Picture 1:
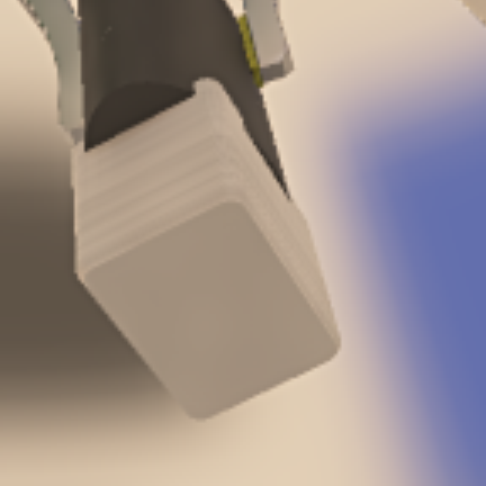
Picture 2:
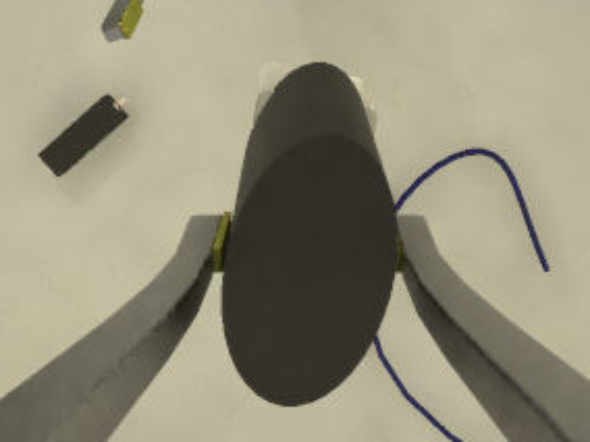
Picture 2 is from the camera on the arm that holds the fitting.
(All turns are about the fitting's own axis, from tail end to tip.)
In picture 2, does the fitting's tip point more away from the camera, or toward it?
away
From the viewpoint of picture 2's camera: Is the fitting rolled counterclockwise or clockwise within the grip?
clockwise
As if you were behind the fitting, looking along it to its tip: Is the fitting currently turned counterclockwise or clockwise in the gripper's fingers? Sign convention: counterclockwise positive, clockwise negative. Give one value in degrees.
-10
